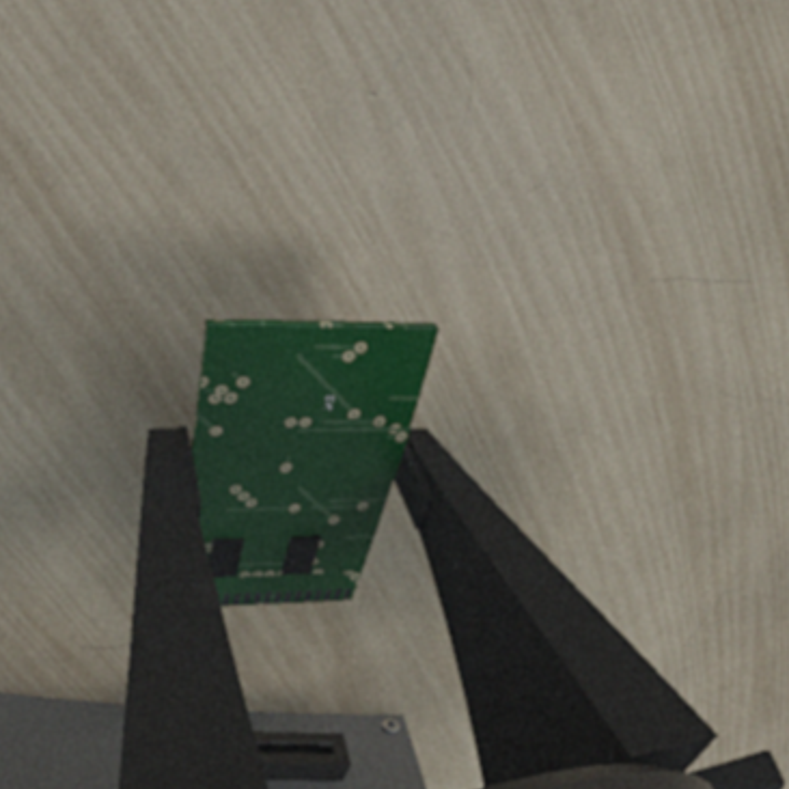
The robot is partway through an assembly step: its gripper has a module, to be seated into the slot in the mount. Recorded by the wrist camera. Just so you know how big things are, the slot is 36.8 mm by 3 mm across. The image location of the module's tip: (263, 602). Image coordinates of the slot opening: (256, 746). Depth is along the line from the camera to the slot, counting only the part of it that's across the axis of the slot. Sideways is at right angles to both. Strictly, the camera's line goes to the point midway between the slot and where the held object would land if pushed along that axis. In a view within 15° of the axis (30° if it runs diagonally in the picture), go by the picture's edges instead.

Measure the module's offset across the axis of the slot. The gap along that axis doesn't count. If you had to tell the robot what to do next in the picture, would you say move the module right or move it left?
I'd say move it right.

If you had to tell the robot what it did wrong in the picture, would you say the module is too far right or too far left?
I'd say it's too far left.

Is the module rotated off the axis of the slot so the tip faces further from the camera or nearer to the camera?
Further

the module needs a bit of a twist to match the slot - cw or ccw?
cw

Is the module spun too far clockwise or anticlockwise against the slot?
anticlockwise

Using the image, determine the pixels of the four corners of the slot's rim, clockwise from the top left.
(175, 738), (332, 743), (334, 753), (175, 748)

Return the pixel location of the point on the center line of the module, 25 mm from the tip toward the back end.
(286, 510)

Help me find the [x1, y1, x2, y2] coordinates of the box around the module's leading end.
[171, 594, 351, 608]

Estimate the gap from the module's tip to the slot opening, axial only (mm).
42.4

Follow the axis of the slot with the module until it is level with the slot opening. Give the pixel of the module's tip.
(222, 745)

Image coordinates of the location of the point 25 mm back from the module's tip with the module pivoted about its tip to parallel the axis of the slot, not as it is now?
(291, 492)

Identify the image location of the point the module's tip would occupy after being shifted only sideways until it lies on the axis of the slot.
(302, 604)

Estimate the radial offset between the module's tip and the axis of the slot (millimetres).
7.8
